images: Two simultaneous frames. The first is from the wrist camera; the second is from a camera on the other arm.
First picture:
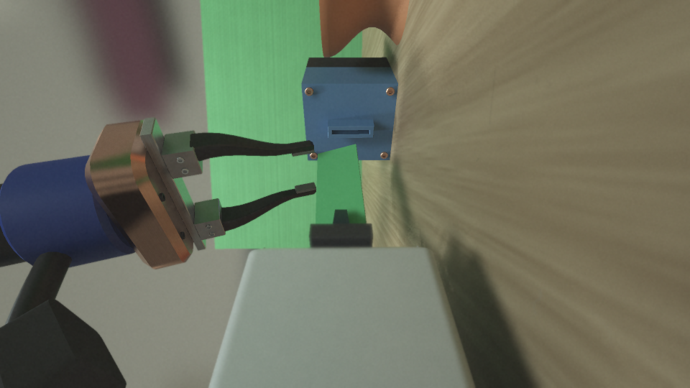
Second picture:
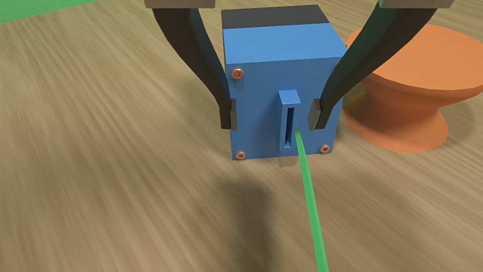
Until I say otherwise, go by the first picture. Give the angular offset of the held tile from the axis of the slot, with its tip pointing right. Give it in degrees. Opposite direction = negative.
-2

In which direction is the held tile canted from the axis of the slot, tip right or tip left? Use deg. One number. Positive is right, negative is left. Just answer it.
-2

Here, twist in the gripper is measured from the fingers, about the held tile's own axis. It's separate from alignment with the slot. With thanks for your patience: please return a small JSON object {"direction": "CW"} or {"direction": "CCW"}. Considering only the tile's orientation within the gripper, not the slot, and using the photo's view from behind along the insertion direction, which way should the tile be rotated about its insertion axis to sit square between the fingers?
{"direction": "CW"}

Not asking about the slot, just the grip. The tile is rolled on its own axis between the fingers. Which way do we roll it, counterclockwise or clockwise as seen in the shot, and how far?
Clockwise, 16°
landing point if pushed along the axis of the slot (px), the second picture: [291, 113]
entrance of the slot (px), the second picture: [289, 128]
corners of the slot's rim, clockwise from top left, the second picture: [287, 108], [294, 107], [290, 147], [284, 147]
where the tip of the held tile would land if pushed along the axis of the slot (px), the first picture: [337, 132]
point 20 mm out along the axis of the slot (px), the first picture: [351, 145]
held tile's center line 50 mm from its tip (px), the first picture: [339, 199]

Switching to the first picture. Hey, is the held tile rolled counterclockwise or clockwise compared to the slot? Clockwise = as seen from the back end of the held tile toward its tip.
counterclockwise

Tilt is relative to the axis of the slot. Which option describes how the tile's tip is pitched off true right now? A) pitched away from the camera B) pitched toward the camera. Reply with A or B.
B

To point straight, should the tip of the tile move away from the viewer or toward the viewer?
away
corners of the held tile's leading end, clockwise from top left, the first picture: [317, 153], [355, 143], [356, 146], [318, 156]
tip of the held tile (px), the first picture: [337, 149]
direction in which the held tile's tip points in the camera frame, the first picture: [-0.05, -0.68, 0.73]
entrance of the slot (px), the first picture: [350, 132]
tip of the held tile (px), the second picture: [301, 148]
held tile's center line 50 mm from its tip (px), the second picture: [319, 244]
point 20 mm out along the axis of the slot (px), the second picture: [296, 153]

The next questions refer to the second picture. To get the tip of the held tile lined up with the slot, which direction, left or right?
left

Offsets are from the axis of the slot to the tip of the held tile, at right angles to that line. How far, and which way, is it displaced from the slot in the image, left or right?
3.3 mm right
